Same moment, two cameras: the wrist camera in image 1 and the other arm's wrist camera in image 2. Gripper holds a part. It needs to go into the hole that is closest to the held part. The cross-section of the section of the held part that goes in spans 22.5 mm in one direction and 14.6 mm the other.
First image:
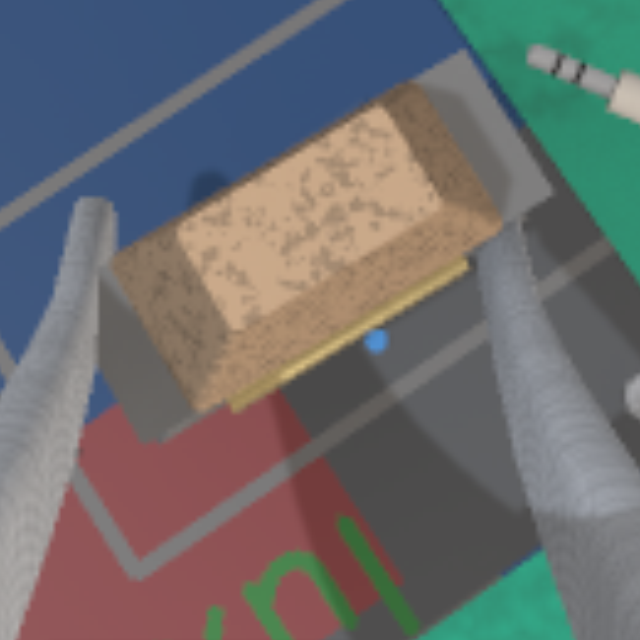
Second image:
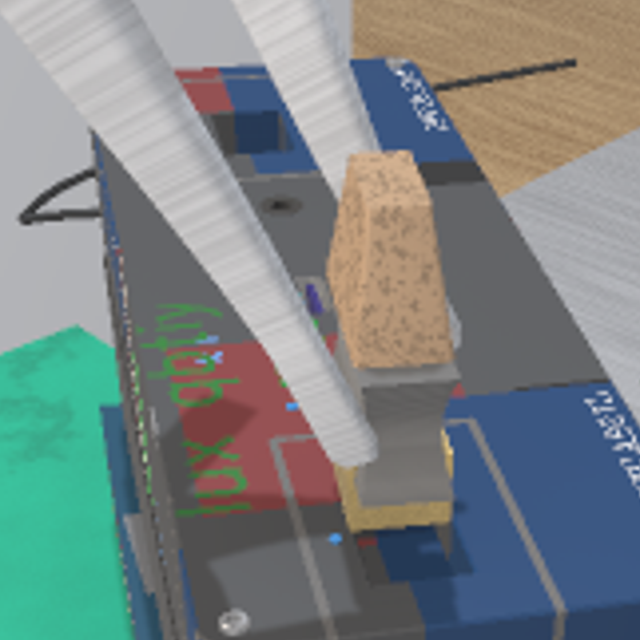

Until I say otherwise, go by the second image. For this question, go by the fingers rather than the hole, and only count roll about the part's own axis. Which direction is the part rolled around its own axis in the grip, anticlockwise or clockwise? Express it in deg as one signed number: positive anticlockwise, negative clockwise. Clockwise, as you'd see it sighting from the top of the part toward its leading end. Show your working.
Across its leading end, its midline runs from (339, 488) to (433, 480)
Square in the fingers, that would run from (343, 474) to (430, 495)
So it's rolled about 31° anticlockwise
So: 31
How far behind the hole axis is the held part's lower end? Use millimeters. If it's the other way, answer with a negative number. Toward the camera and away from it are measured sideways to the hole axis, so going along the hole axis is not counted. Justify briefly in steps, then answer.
Leading end at (386, 484), hole at (406, 532)
Gap along the axis ≈ 7.3 mm
Pushed straight in, it lands at (386, 525)
Its miss has a component of 5.9 px away from the viewer
Scale that way ≈ 3.88 px/mm
Offset = 5.9 / 3.88 = 1.5 mm
So: 1.5
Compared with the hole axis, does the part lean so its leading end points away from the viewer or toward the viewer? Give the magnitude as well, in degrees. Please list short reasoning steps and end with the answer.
Leading end at (386, 484)
30 mm back along its center line: (388, 295)
If it were straight, that would be at (389, 294)
The difference has a component of 0.8 px toward the viewer
At about 3.57 px/mm, that's 0.8 / 3.57 = 0.2 mm
Its top leans asin(0.2 / 30) = 0° that way
So: 0°
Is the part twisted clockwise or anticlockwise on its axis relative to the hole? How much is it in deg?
clockwise, 3°
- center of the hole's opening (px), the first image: (309, 240)
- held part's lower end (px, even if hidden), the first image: (305, 271)
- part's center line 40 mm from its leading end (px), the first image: (308, 225)
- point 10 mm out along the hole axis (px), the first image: (308, 229)
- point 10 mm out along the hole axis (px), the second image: (408, 475)
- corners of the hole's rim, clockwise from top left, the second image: (342, 494), (437, 484), (474, 571), (372, 584)
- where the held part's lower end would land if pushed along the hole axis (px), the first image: (305, 278)
